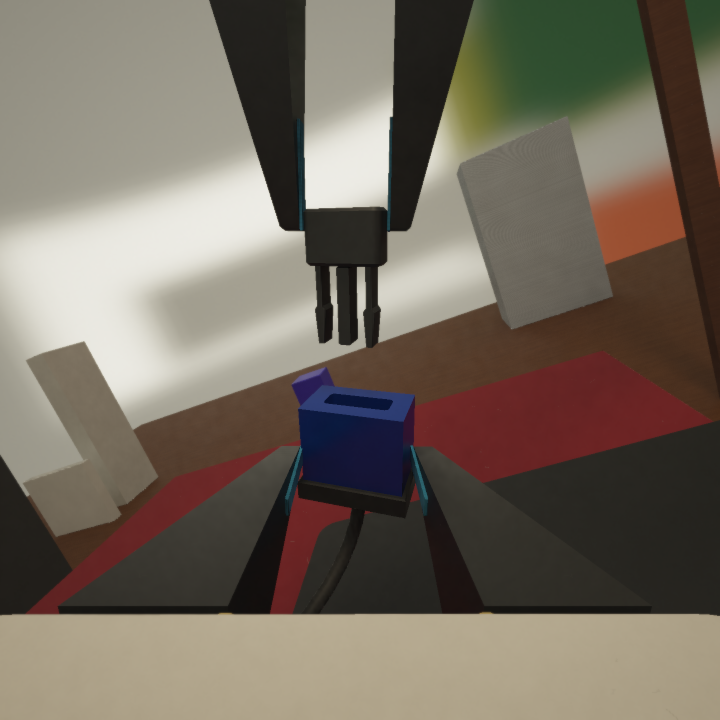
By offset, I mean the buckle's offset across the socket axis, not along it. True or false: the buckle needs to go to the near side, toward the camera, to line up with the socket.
True
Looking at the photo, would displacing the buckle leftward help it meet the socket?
No
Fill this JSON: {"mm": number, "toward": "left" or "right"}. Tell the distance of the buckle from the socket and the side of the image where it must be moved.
{"mm": 2.8, "toward": "right"}
